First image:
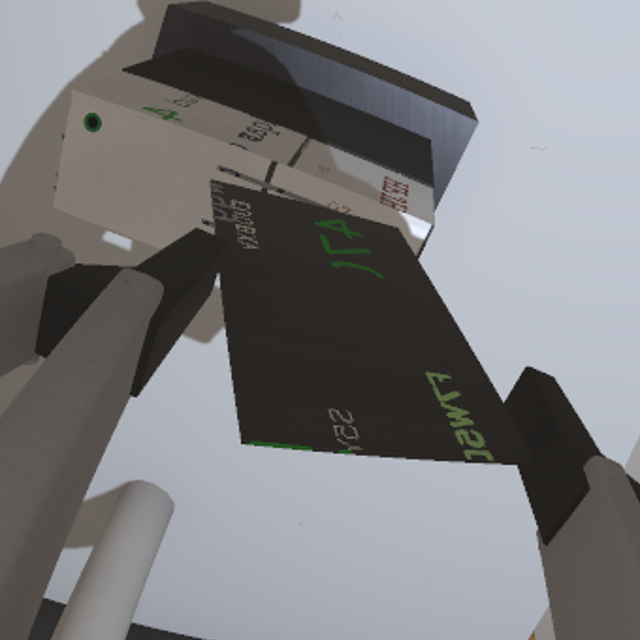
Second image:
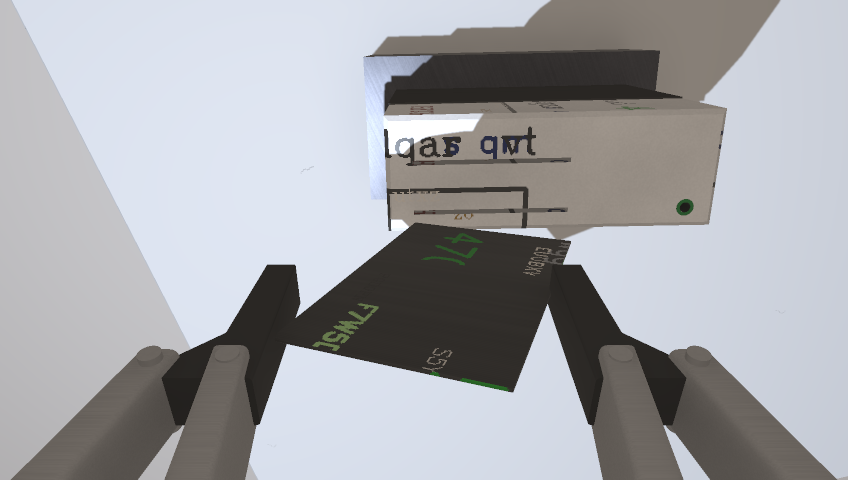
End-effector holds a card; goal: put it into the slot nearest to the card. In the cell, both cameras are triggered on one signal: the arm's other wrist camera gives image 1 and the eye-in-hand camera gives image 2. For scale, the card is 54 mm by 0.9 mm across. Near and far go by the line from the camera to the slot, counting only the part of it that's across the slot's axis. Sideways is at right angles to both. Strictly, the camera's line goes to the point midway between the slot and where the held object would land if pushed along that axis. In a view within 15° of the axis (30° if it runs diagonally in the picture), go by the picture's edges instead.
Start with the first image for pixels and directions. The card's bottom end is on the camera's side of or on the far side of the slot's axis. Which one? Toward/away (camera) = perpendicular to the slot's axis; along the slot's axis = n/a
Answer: Camera's side
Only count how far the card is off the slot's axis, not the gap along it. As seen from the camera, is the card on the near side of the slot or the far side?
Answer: near
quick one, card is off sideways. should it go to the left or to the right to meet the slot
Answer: to the left
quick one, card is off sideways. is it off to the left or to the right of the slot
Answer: to the right
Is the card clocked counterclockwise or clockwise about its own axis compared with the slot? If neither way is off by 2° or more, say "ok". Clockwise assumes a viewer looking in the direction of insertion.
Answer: ok
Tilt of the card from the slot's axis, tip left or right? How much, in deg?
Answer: Left, 21°
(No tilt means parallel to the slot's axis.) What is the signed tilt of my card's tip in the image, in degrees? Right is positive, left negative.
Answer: -21°
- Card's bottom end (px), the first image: (308,204)
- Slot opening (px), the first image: (305,200)
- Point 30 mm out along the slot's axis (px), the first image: (284,242)
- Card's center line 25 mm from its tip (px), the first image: (328,253)
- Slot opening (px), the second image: (490,211)
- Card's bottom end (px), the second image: (489,232)
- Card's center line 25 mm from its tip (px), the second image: (468,258)
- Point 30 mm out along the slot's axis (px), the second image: (501,239)
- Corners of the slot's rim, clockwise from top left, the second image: (415,210), (565,207), (565,211), (416,214)
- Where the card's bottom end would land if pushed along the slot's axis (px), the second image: (486,221)
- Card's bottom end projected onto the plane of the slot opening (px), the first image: (315,190)
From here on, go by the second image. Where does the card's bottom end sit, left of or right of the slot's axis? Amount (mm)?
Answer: Left, 2.9 mm
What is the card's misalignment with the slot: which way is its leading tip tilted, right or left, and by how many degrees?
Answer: Right, 20 degrees
